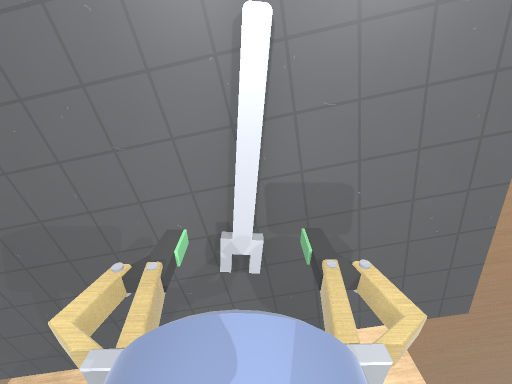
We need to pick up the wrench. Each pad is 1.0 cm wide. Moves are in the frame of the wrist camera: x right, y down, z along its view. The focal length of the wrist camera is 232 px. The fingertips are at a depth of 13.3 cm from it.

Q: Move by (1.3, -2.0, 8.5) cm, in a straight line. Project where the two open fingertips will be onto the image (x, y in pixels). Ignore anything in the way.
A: (227, 197) and (296, 196)

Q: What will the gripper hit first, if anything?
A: The table

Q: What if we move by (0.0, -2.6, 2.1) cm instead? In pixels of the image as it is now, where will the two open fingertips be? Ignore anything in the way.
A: (197, 190) and (294, 189)

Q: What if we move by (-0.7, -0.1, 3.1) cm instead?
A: (191, 226) and (282, 225)

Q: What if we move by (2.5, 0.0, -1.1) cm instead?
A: (228, 240) and (351, 238)

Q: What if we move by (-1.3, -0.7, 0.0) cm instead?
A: (164, 223) and (277, 222)
